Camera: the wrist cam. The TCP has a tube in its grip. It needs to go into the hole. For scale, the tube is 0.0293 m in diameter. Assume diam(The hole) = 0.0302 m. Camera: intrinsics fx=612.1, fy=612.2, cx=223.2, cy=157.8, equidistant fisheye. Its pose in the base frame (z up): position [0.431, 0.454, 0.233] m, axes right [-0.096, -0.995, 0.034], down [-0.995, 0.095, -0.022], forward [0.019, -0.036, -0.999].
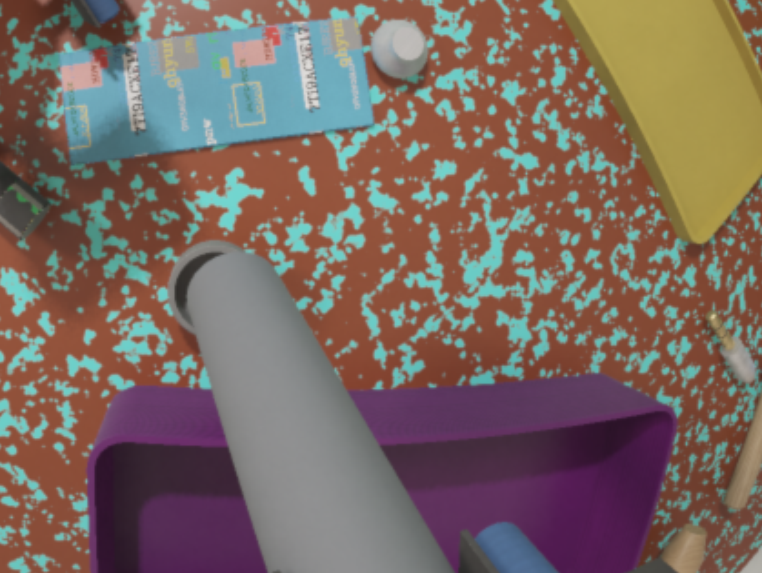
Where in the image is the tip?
(234, 294)
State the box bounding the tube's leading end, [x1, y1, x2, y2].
[187, 251, 280, 334]
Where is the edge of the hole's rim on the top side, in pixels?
(216, 252)
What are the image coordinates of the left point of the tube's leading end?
(186, 299)
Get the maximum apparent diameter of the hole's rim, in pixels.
84
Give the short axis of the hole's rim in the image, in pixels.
81
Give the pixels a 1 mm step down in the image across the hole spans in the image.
2.7
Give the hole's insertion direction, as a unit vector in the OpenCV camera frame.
[-0.03, 0.02, 1.00]
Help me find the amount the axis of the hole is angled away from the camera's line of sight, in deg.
11
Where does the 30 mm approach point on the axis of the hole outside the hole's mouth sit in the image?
(218, 312)
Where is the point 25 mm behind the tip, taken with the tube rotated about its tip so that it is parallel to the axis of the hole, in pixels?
(239, 313)
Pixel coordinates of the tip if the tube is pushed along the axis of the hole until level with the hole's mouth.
(229, 275)
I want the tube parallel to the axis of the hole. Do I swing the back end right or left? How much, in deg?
9° left
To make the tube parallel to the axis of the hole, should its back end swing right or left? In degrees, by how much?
9° left
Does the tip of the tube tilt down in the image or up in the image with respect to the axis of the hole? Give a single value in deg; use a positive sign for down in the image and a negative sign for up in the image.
-19
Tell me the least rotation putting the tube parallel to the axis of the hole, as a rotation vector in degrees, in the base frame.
[-8, 20, 0]
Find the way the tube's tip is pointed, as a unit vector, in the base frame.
[0.34, 0.13, -0.93]
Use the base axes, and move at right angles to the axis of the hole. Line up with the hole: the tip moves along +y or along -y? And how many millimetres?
5.4 mm +y
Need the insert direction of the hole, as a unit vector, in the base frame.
[0.00, 0.00, -1.00]
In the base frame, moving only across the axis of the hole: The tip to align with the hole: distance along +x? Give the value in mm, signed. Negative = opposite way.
-5.9
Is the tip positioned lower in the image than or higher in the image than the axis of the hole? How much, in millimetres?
6.4 mm higher
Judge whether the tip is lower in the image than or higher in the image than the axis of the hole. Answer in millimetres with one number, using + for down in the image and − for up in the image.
-6.4
